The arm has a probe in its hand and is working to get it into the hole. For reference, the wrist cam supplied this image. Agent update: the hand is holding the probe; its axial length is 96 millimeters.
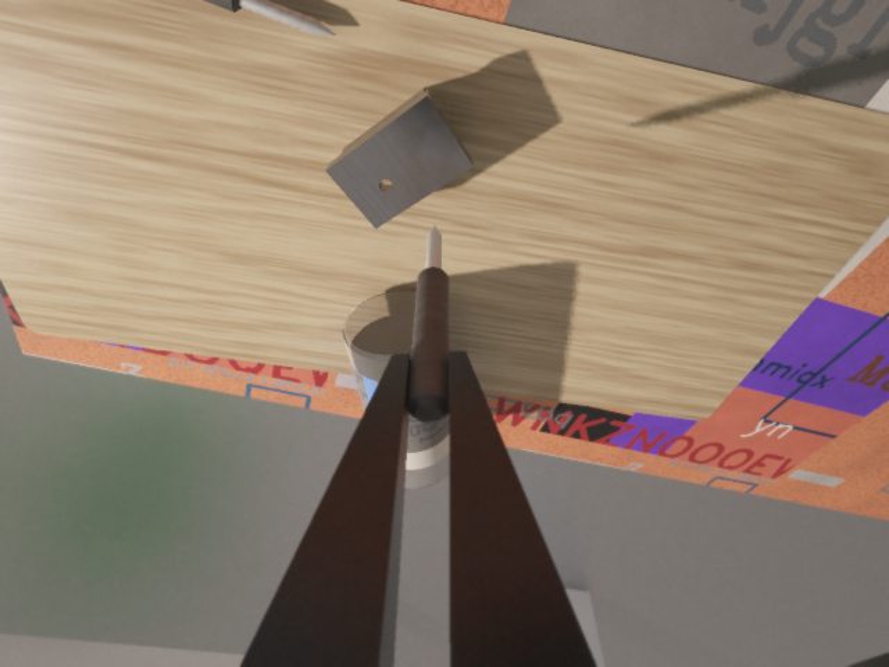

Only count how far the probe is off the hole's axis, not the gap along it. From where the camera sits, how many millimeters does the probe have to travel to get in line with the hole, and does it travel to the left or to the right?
22 mm, to the left
